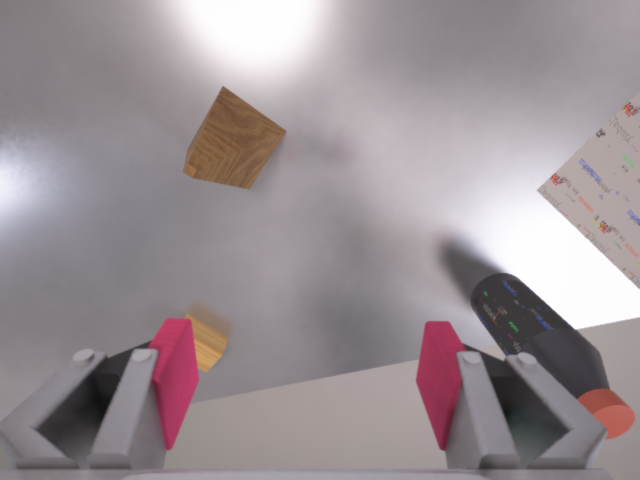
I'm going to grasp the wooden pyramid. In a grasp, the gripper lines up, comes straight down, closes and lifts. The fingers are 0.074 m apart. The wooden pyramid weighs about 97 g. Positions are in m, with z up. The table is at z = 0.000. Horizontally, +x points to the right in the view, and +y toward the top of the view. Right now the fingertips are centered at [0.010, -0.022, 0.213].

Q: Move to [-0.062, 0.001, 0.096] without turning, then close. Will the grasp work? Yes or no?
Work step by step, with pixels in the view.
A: Open fingertips: [127, 191] and [251, 193]
Their height above the table: 0.096 m
Way in: clear.
The fingers overlap it by 0.014 m from their tips.
They only catch its edge, so the first finger pushes it aside.
Answer: No

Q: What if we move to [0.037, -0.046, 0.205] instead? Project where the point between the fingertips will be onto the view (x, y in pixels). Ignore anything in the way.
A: [380, 388]

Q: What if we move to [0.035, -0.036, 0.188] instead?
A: [371, 337]
